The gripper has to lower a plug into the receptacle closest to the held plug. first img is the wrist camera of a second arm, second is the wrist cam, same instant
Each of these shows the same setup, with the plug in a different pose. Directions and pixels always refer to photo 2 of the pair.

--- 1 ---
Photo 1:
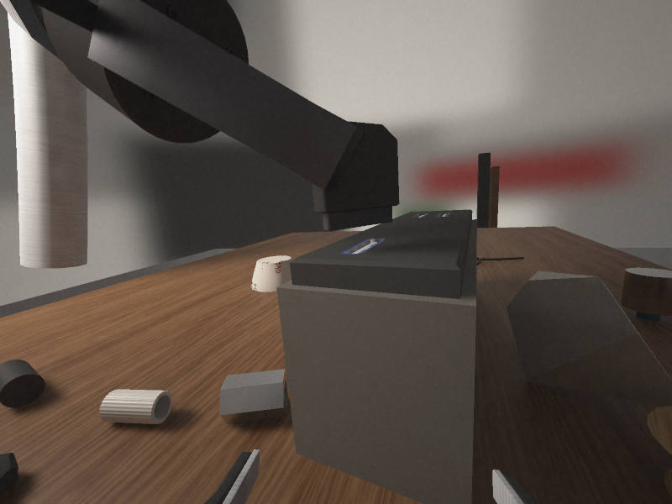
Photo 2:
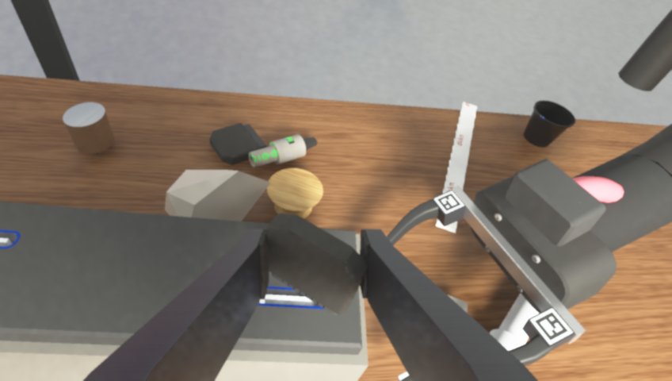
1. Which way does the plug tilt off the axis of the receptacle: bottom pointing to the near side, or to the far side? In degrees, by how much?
0°

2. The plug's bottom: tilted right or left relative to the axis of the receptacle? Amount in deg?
0°
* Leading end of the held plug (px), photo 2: (306, 289)
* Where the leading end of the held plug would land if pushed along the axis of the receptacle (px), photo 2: (304, 299)
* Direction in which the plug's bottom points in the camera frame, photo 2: [-0.16, 0.65, 0.74]
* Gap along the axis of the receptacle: 9.3 mm

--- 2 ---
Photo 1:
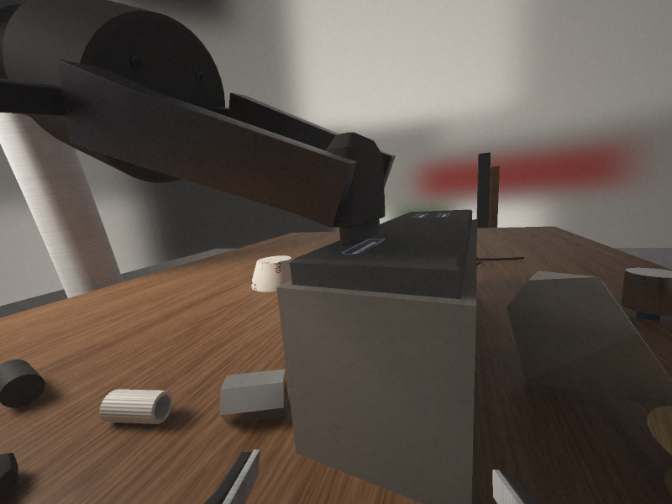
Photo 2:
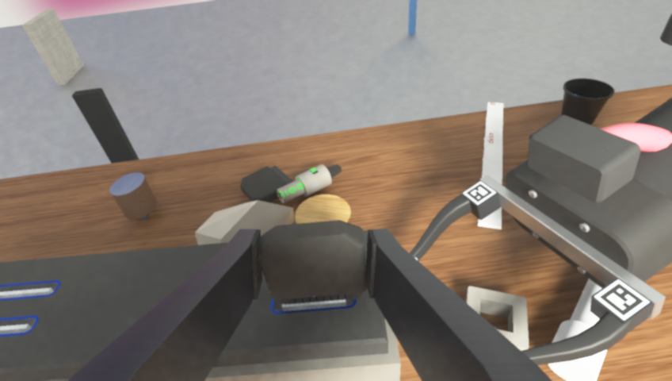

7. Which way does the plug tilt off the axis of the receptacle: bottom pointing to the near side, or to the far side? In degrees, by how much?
0°

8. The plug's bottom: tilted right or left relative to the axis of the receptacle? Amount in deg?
0°
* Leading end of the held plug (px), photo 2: (320, 295)
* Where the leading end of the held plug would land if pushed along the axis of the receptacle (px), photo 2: (321, 300)
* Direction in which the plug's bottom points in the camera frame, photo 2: [0.09, 0.75, 0.65]
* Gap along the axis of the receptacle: 4.0 mm
